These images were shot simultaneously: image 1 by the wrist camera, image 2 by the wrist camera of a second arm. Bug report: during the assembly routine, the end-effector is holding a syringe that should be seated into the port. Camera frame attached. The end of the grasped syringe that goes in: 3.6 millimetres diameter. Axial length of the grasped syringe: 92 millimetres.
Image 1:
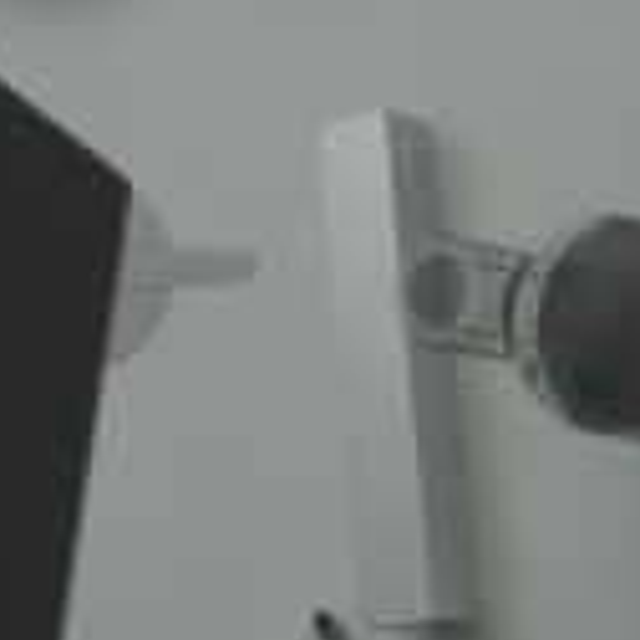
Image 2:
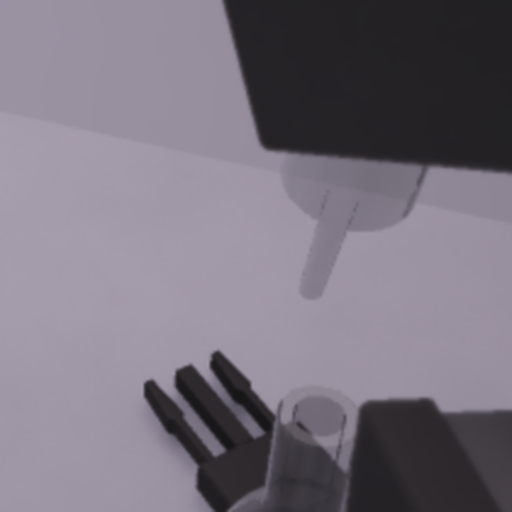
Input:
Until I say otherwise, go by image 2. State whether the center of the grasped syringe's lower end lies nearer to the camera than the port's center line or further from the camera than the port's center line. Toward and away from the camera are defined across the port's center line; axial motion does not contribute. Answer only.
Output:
Nearer

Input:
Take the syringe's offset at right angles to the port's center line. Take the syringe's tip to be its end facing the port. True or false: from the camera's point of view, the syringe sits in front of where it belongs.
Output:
True

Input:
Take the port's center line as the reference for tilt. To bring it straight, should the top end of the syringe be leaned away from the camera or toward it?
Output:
Lean it 6 degrees away from the camera.

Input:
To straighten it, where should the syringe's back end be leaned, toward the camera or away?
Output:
It should be leaned away from the camera.

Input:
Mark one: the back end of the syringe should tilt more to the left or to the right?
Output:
left

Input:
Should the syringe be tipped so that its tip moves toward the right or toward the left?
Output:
Its tip should move toward the right.
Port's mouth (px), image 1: (437, 290)
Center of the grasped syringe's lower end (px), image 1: (246, 265)
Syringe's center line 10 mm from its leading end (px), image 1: (176, 268)
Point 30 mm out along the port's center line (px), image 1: (235, 252)
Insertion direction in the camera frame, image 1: [0.61, 0.28, 0.74]
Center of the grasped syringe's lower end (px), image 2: (310, 290)
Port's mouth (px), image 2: (319, 415)
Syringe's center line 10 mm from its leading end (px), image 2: (329, 236)
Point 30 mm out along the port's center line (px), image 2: (350, 247)
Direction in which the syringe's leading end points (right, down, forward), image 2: [-0.04, 0.65, 0.76]
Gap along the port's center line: 23.8 mm
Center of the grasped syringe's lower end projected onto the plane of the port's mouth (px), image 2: (289, 419)
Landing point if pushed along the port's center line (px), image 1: (403, 294)

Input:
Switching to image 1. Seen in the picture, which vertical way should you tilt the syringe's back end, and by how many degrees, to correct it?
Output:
Up, 7°

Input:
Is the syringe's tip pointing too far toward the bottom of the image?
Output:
No

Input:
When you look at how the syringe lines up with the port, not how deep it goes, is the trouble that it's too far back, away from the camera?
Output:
Yes
